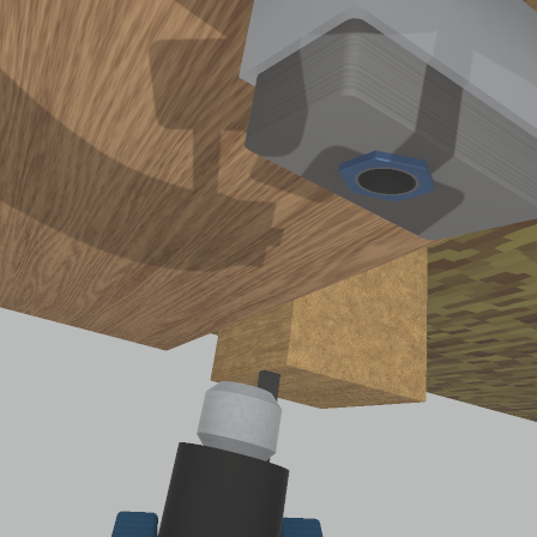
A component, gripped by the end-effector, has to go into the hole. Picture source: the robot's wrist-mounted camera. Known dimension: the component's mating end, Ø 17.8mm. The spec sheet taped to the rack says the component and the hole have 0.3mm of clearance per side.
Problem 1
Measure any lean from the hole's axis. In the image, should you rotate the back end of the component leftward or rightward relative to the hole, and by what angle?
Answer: Rightward, 2°
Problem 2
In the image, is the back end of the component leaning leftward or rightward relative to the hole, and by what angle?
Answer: Leftward, 2°
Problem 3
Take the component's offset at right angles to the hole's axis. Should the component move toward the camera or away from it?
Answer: away
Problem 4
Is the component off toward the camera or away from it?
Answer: toward
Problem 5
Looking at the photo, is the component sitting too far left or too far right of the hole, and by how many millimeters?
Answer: Too far left, 31.9 mm
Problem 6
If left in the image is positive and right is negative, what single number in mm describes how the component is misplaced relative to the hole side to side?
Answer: +31.9 mm
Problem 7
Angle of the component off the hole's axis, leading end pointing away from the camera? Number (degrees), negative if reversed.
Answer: 2
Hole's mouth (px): x=386, y=181
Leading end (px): x=245, y=389
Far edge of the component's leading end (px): x=247, y=394
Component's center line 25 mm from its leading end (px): x=222, y=516
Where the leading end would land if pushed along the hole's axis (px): x=285, y=120
